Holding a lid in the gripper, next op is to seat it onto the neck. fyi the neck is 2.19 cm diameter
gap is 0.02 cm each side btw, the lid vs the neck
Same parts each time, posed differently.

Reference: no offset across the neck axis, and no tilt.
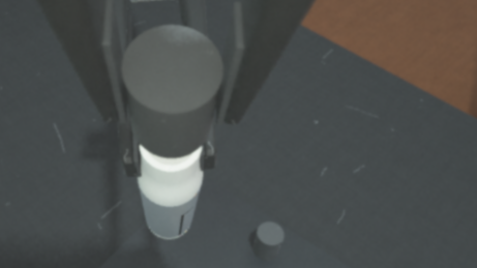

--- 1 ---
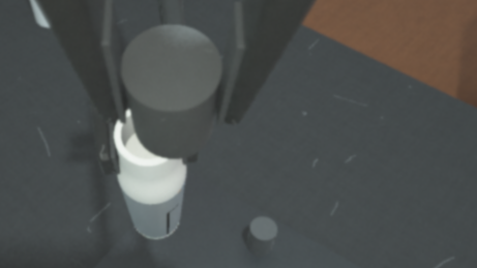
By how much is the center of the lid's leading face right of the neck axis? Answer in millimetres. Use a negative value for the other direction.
8
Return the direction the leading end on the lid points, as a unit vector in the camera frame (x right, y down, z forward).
[-0.02, 0.34, 0.94]
